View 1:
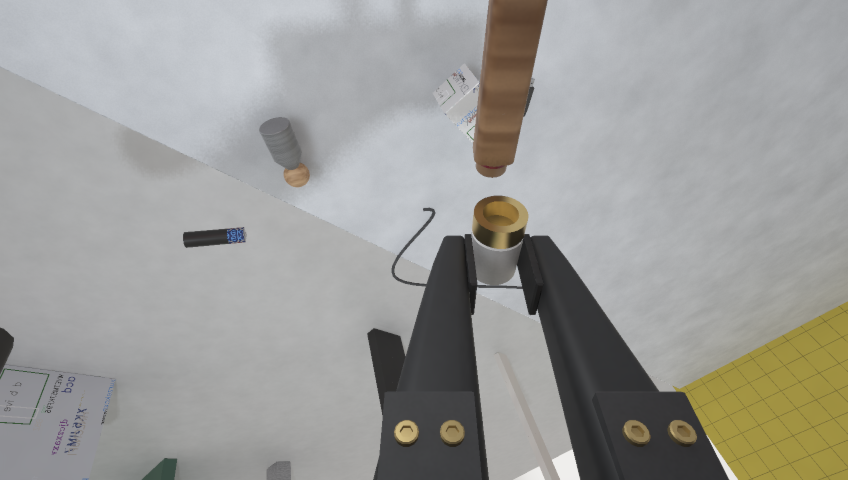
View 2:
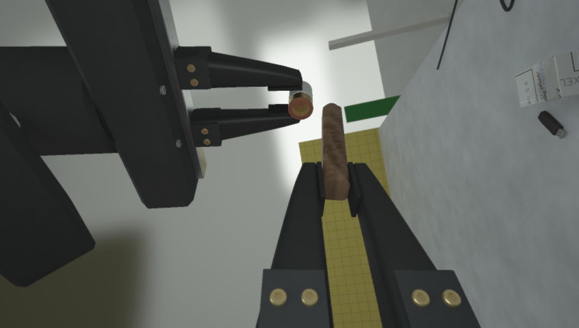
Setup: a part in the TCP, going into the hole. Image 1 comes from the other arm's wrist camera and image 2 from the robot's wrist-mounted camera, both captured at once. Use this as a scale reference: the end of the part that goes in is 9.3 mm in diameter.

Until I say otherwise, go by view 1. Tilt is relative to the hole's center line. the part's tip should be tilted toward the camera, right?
yes

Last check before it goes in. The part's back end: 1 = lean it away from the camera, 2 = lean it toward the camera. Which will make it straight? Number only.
1

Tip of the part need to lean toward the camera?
Yes

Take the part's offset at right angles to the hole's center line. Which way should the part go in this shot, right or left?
It should go right.

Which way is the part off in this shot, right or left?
It's off to the left.

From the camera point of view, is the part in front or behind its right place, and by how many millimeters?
Behind, 17.3 mm
